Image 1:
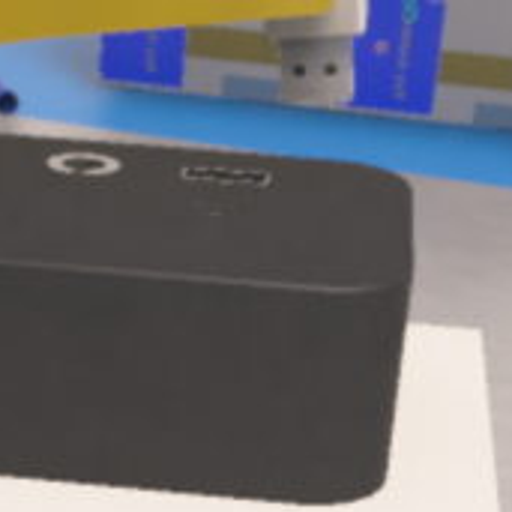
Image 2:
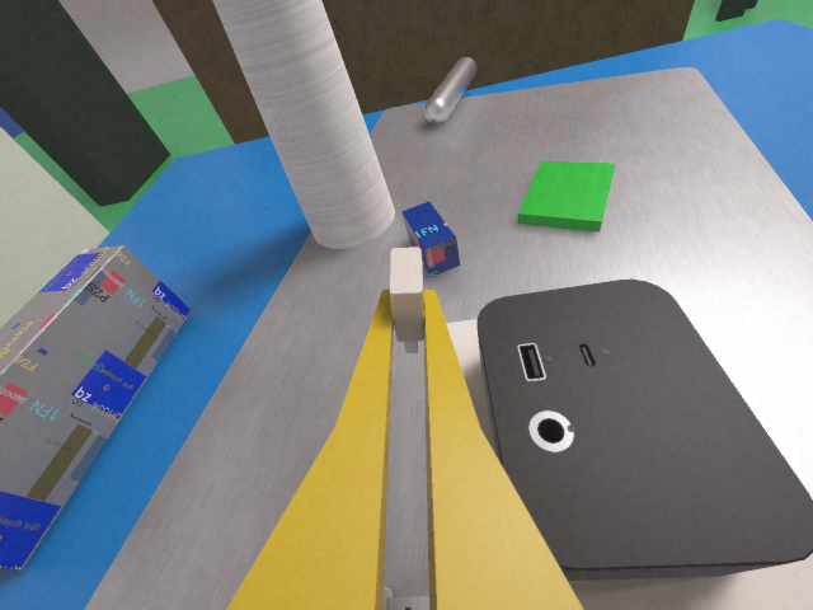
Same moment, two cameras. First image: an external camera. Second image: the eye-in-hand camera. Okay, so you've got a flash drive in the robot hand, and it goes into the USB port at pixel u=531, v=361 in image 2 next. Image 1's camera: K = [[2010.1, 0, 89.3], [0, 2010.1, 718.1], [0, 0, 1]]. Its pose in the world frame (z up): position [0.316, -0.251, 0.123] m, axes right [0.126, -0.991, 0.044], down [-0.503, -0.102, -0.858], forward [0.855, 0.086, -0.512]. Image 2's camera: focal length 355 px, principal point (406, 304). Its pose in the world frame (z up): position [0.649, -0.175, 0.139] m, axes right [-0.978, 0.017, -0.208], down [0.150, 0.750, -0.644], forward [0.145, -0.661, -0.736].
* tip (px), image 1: (316, 97)
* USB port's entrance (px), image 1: (225, 175)
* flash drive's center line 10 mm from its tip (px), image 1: (315, 40)
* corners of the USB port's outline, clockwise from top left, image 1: (187, 168), (266, 174), (264, 183), (184, 176)
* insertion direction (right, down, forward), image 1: [-0.04, 0.86, 0.51]
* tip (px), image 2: (411, 338)
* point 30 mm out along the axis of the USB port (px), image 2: (537, 299)
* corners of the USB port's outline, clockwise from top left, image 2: (518, 346), (534, 344), (544, 377), (527, 379)
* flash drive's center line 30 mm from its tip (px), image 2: (407, 285)
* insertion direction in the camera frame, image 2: [0.21, 0.64, 0.74]
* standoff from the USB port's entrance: 3.9 mm
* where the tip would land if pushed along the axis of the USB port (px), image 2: (413, 344)
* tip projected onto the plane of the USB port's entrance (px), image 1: (314, 121)
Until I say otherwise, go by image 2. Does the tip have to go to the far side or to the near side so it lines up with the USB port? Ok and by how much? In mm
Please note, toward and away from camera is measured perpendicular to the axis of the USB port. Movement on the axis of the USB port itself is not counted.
near side, 12.2 mm
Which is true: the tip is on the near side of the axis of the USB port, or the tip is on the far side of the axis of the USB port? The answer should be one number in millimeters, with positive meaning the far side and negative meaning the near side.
12.2
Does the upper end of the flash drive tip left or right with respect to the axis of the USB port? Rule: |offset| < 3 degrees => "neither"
right
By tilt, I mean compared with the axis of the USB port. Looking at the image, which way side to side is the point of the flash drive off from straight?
Left
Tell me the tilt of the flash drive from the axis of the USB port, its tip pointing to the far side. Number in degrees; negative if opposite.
7
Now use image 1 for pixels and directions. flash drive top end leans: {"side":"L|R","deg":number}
{"side":"L","deg":7}
